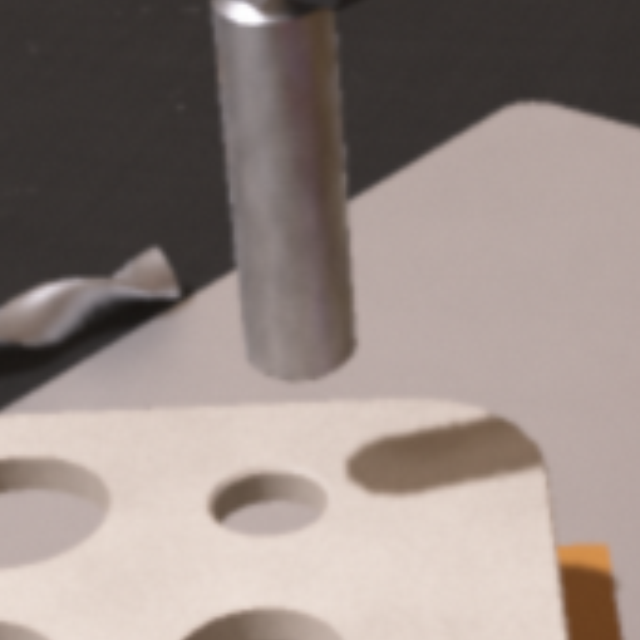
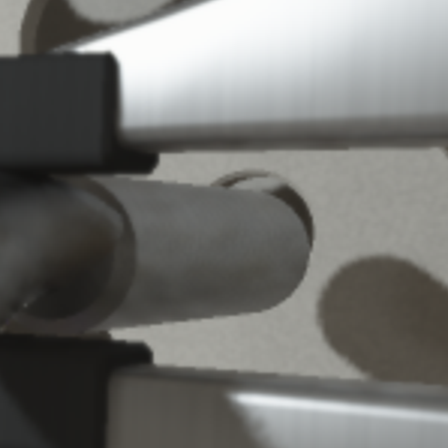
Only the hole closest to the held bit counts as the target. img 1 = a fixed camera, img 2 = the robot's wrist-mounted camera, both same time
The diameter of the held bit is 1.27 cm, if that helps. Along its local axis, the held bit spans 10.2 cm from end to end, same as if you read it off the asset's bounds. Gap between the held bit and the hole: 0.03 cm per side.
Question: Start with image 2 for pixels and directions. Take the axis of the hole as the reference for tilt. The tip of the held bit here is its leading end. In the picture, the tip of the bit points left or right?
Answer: right
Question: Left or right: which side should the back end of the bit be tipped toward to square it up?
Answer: Right
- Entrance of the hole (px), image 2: [250, 232]
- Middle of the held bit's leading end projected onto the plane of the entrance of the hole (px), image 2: [292, 252]
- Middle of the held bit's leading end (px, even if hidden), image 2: [247, 251]
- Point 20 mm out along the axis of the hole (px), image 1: [259, 350]
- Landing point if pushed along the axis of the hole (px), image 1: [309, 486]
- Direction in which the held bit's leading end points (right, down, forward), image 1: [0.02, 0.89, 0.46]
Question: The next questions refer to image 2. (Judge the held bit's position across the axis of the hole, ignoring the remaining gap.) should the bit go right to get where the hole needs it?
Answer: no
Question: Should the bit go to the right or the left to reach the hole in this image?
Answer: The left
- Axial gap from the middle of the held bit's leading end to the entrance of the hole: 1.76 cm
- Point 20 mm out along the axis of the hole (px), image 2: [195, 229]
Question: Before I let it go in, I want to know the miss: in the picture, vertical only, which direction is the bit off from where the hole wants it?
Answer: Down
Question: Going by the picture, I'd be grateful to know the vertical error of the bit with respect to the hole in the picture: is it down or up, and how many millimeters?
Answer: Down, 2.3 mm
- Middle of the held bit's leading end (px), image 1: [301, 356]
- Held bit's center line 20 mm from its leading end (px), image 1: [289, 203]
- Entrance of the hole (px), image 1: [270, 499]
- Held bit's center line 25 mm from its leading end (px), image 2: [154, 252]
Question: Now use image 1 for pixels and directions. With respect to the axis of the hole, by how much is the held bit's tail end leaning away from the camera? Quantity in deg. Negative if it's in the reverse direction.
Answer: -2
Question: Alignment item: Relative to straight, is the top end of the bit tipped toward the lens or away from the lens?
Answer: The top end is tipped 2° toward the lens.
